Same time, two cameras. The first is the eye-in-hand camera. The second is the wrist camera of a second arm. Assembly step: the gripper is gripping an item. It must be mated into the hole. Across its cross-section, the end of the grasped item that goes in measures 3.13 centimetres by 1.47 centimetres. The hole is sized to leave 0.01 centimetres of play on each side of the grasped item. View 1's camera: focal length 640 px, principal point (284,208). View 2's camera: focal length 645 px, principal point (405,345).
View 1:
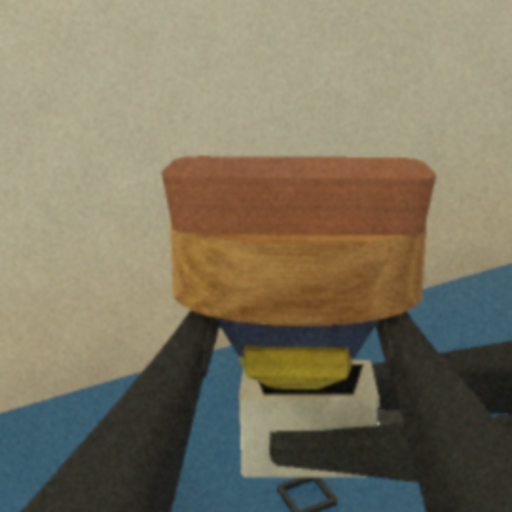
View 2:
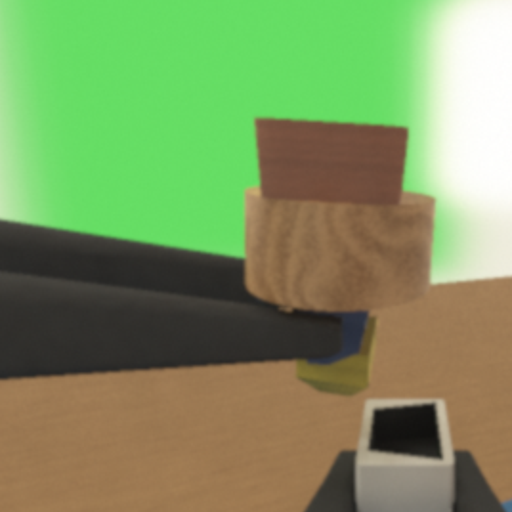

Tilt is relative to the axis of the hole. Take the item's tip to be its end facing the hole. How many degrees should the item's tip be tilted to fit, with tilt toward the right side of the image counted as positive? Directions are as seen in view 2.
3°
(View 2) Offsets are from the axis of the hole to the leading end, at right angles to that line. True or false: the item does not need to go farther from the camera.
True
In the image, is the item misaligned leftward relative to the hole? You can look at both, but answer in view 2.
Yes
